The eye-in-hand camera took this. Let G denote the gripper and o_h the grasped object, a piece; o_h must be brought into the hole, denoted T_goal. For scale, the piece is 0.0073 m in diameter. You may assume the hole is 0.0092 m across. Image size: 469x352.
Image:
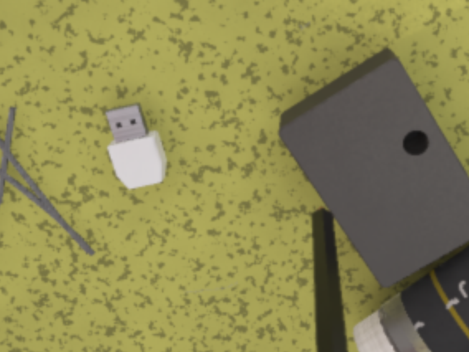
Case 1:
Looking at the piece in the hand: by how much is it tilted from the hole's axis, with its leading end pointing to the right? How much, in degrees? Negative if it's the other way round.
0

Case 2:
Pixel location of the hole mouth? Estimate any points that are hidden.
[415, 143]

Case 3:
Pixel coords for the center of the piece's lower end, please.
[321, 207]

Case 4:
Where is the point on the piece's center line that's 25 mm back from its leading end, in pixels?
[323, 240]

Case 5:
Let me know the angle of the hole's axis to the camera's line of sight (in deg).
19

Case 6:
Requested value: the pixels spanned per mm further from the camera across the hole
2.7

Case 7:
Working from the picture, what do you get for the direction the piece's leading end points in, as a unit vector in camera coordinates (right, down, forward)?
[-0.04, -0.32, 0.95]

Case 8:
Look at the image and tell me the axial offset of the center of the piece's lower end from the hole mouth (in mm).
31.1
